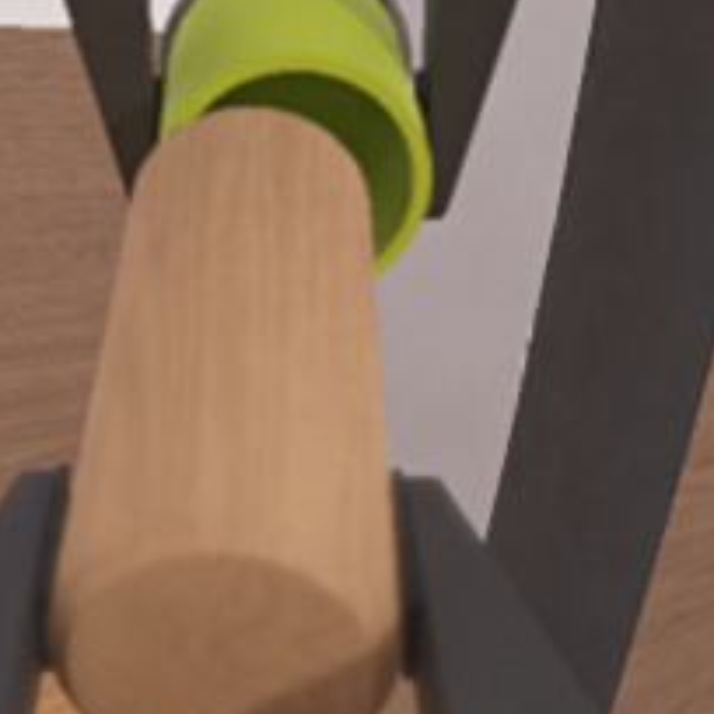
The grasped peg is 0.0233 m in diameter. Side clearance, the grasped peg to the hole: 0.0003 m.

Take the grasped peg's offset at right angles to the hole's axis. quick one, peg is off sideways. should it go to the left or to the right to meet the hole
to the right

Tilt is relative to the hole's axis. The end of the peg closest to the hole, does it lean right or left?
It leans right.

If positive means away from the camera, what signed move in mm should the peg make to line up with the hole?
-2 mm

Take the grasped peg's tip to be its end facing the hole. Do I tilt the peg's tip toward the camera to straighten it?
No.

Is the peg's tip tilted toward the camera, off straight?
Yes.

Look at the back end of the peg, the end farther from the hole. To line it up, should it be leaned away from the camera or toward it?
Toward it
